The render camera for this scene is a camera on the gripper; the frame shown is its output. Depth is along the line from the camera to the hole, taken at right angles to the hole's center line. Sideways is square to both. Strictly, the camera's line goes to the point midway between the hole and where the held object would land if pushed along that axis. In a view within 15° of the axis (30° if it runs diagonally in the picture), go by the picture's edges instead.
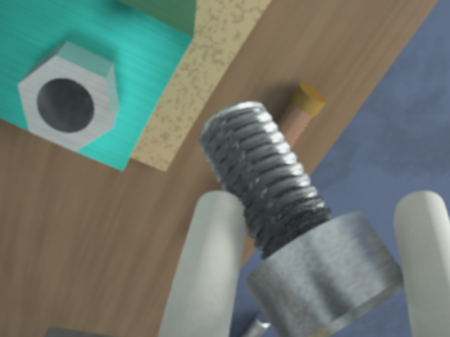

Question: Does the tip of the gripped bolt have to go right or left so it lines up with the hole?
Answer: left
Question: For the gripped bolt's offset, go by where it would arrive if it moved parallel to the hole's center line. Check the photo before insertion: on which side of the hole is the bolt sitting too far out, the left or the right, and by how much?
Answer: The right, 39.0 mm
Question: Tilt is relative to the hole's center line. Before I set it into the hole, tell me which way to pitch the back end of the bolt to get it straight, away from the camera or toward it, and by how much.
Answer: Toward the camera by 16°
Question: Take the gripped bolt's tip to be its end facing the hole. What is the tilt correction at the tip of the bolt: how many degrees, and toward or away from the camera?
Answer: 16° away from the camera
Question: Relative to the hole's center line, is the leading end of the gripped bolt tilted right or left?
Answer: left
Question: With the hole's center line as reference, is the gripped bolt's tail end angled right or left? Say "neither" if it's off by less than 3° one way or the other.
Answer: right
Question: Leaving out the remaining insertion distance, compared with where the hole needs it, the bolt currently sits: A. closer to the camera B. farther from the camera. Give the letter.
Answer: A
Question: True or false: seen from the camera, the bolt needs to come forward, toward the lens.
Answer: False
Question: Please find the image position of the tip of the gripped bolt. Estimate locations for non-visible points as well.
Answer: (231, 125)
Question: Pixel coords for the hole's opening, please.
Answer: (65, 106)
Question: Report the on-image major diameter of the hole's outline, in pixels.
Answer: 60 px
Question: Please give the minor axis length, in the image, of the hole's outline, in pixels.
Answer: 52 px
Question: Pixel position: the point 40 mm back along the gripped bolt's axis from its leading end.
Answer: (336, 297)
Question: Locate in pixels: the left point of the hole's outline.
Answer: (36, 99)
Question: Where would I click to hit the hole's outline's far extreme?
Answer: (61, 132)
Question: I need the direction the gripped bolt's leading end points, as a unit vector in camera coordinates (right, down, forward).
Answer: [-0.52, -0.77, 0.37]
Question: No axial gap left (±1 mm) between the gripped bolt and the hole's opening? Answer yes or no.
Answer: no
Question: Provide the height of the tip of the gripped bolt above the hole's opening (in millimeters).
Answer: 23.8 mm
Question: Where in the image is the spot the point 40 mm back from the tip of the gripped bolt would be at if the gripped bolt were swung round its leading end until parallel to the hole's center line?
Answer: (253, 281)
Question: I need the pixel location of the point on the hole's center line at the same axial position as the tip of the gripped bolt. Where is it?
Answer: (39, 160)
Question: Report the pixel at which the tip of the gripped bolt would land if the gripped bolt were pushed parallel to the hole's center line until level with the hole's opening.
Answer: (226, 75)
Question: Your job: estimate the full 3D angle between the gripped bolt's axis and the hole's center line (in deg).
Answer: 33°
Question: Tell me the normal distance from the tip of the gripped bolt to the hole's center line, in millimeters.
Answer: 43.9 mm
